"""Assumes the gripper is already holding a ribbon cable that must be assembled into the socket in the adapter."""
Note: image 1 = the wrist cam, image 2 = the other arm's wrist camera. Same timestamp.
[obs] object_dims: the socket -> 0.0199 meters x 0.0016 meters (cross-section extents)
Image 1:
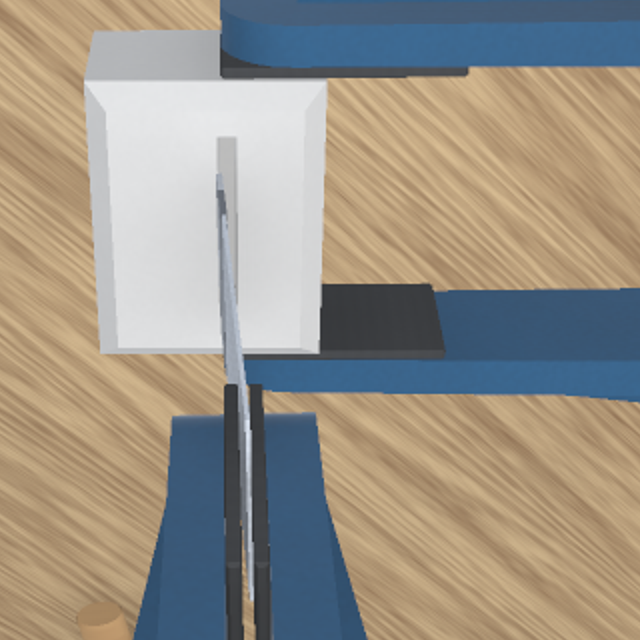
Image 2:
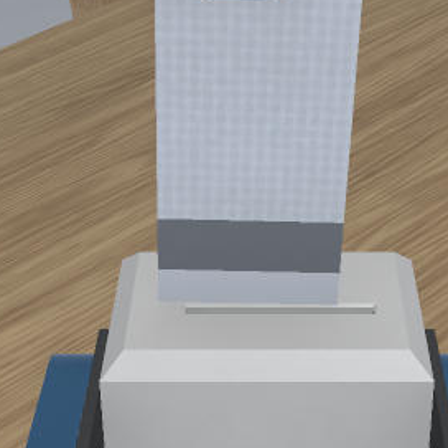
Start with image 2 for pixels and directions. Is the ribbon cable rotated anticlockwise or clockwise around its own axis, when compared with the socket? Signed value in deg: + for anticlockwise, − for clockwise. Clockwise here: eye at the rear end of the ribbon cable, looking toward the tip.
1
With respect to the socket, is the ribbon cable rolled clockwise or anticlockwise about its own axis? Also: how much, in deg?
1° anticlockwise
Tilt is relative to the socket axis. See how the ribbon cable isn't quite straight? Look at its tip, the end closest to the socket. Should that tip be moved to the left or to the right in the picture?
Right
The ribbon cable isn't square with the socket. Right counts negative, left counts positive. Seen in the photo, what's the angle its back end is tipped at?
-2°
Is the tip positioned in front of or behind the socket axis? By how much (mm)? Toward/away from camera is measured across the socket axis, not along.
1 mm behind
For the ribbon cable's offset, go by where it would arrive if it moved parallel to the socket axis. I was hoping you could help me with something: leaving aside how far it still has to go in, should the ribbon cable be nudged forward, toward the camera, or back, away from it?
forward
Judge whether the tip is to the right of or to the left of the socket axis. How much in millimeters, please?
3 mm left
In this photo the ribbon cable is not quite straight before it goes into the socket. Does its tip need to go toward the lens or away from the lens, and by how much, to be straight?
Toward the lens, 4°
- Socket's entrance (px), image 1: (227, 223)
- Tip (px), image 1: (221, 253)
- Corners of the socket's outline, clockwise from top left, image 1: (219, 139), (234, 139), (235, 302), (220, 302)
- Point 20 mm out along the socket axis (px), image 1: (225, 322)
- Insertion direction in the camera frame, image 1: [0.01, -0.58, 0.82]
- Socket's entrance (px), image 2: (279, 308)
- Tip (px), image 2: (247, 301)
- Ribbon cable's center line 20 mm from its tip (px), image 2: (253, 130)
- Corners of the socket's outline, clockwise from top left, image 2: (186, 304), (373, 304), (374, 312), (185, 312)
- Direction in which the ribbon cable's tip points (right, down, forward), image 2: [-0.04, 0.81, 0.59]
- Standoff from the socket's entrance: 1 mm
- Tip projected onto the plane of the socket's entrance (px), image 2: (247, 305)
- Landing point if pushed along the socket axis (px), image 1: (221, 251)
